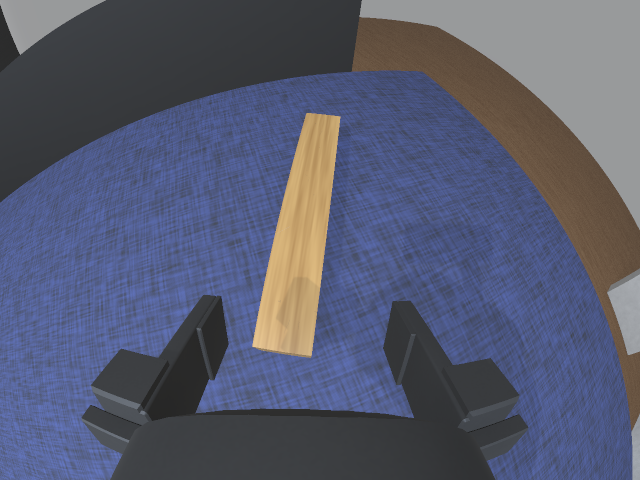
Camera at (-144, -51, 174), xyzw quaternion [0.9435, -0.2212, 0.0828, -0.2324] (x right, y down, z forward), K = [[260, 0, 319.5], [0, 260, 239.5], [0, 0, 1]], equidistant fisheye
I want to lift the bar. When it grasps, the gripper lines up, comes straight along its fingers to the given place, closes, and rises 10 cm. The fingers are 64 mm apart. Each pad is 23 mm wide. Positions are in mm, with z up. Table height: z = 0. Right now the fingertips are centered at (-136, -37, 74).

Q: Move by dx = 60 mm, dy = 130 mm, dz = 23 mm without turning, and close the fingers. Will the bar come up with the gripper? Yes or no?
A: No
